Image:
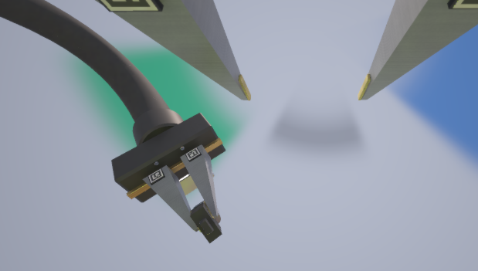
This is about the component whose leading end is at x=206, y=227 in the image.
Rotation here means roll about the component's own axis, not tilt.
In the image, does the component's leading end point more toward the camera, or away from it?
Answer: toward
